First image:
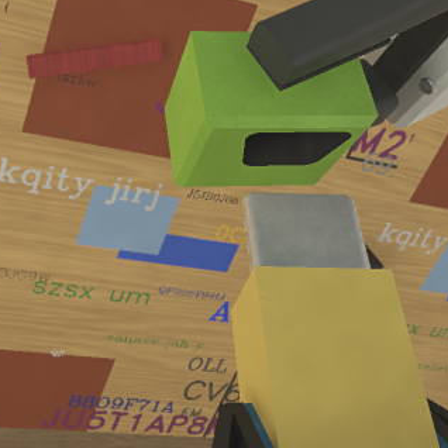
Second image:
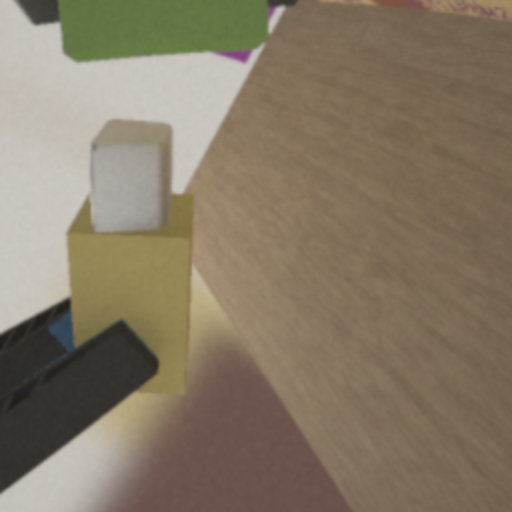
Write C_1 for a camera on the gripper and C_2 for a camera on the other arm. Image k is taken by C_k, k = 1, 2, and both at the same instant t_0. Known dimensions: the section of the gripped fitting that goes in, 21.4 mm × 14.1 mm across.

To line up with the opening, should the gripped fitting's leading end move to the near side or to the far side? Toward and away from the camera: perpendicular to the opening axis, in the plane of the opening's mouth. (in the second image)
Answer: Near side
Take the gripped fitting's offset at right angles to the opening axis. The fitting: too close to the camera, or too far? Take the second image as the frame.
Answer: Too far
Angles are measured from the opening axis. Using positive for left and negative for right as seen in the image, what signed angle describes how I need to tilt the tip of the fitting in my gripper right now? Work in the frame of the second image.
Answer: 5°
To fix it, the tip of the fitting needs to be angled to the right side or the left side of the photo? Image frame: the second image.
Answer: It needs to be angled to the left side.
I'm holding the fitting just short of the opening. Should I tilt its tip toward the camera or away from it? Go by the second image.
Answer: Away from the camera.
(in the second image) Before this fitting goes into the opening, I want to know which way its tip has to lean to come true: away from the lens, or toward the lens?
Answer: Away from the lens
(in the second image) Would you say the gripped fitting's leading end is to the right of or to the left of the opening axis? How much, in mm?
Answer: Left, 2.4 mm
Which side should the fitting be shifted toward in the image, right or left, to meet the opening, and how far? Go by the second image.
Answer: Right, 2.4 mm
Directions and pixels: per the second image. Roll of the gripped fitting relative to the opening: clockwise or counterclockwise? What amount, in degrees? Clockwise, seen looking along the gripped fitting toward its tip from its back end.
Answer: Counterclockwise, 5°
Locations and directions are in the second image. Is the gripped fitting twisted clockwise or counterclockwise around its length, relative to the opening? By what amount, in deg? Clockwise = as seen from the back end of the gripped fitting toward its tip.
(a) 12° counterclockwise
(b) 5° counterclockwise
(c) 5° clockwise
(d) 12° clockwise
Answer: b
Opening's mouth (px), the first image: x=289, y=149
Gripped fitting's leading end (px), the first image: x=290, y=209
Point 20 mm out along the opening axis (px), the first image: x=311, y=238
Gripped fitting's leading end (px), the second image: x=134, y=131
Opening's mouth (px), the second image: x=140, y=54
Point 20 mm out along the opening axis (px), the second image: x=149, y=161
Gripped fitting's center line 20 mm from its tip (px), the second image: x=135, y=226
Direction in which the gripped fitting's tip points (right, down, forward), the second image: [0.01, -0.92, -0.39]
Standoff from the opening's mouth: 14.8 mm
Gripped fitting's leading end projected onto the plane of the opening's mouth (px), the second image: x=127, y=55
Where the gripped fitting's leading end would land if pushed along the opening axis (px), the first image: x=275, y=144
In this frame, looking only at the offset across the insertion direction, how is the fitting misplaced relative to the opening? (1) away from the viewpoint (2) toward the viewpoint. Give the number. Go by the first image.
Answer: 2
